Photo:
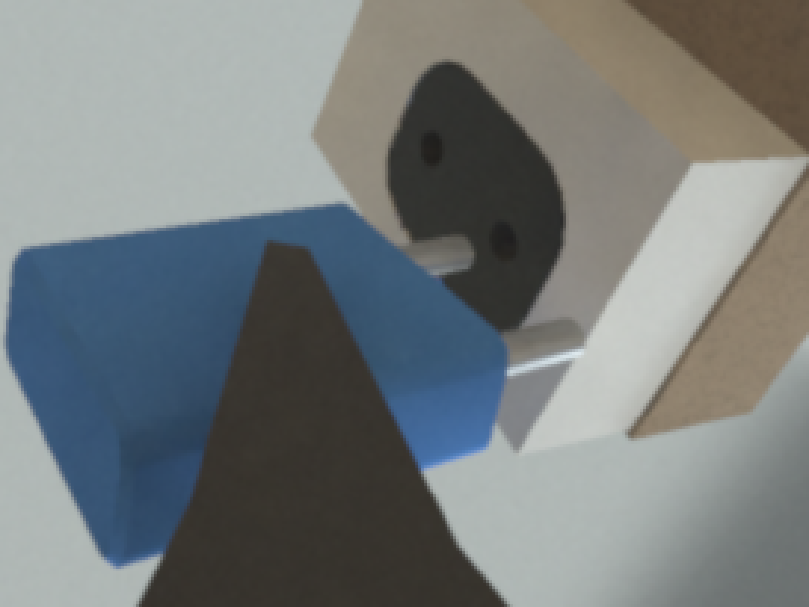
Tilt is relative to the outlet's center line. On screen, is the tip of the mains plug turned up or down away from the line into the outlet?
up
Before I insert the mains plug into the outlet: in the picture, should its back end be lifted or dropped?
Lifted
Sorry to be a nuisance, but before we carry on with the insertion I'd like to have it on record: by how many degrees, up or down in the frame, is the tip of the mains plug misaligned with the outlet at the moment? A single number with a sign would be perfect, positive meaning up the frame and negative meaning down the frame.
+3°
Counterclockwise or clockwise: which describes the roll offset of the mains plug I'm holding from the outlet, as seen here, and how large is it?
Counterclockwise, 15°.
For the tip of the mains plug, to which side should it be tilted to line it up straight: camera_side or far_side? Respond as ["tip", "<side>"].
["tip", "camera_side"]
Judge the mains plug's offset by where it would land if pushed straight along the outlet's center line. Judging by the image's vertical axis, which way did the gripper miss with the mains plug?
Down
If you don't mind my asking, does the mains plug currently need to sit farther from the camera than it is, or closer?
farther
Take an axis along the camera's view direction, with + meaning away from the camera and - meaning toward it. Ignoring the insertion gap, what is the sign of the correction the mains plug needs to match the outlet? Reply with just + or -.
+
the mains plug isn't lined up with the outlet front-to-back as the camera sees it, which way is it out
forward, toward the camera
